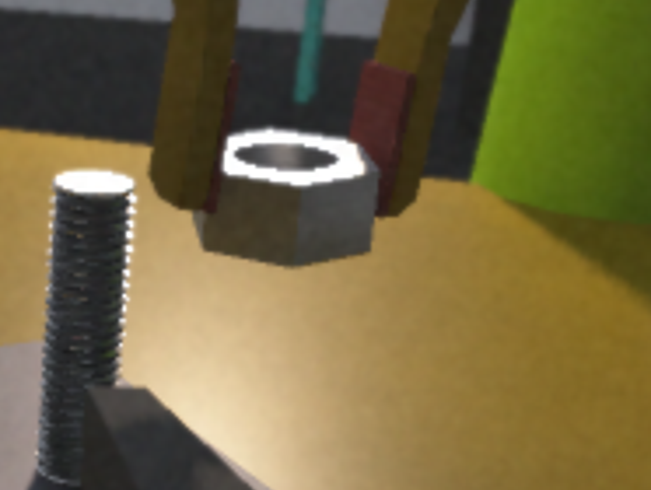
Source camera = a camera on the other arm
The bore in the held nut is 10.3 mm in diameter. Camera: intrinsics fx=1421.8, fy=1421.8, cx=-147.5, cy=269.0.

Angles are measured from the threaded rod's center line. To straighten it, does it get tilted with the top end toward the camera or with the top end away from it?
Top away

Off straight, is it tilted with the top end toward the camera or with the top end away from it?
Top toward

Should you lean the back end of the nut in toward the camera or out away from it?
away

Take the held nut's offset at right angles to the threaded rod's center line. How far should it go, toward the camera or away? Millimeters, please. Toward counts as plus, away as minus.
-21.6 mm

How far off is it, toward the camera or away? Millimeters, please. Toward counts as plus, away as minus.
+21.6 mm

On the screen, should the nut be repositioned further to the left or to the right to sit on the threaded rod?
It should be repositioned further to the left.
